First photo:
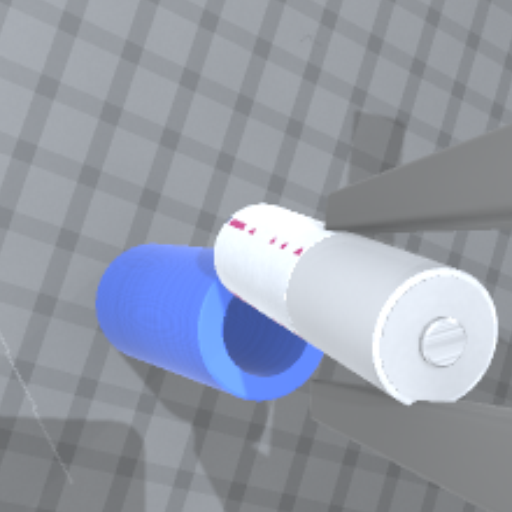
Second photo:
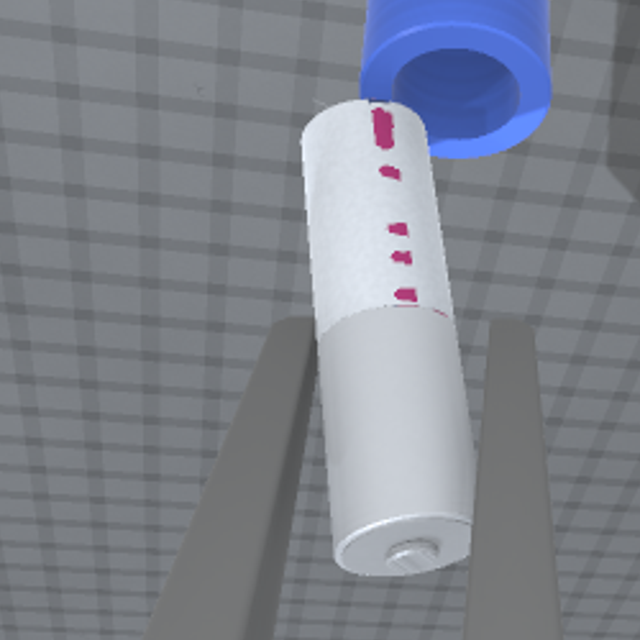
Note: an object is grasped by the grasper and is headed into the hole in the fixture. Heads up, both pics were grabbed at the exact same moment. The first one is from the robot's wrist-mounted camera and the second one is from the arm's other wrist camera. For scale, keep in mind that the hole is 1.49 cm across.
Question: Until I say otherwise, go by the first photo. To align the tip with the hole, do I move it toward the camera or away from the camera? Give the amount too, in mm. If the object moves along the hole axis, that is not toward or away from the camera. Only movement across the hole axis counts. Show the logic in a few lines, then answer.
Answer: The first photo: tip at [260, 252], hole at [267, 327]
The second photo: tip at [363, 136], hole at [456, 95]
Let g be the gap along the axis, d the offset away from the first photo's camera, and s the offset downward in the first photo
s ≈ -10.7 mm
In the first photo it looks -3.5 mm out along the axis: 0.48 g + 0.88 d + 0.07 s = -3.5
In the second photo it looks 5.2 mm out along the axis: 0.7 g - 0.71 d - 0.03 s = 5.2
Solving: g = 2.4 mm, d = -4.5 mm
Final answer: 4.5 mm away

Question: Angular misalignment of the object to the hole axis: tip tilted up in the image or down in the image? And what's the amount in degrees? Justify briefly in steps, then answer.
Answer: Tip at [260, 252]
50 mm back along its center line: [439, 340]
If it were straight, that would be at [490, 271]
The difference has a component of 76.2 px down in the image
At about 10.09 px/mm, that's 76.2 / 10.09 = 7.6 mm
Its rear end leans asin(7.6 / 50) = 9° that way, so its tip points up in the image
Final answer: 9° up

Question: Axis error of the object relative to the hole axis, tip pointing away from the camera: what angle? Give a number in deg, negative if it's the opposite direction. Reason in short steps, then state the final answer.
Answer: Tip at [260, 252]
50 mm back along its center line: [439, 340]
If it were straight, that would be at [490, 271]
The difference has a component of 35.1 px toward the camera
At about 7.83 px/mm, that's 35.1 / 7.83 = 4.5 mm
Its rear end leans asin(4.5 / 50) = 5° that way, so its tip points away from the camera
Final answer: 5
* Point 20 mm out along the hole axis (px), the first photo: [339, 343]
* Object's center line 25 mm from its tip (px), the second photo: [385, 320]
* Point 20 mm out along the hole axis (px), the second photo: [451, 228]
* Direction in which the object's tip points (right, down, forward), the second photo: [-0.20, -0.78, 0.59]
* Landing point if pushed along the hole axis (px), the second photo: [365, 121]
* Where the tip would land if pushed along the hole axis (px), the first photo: [252, 251]
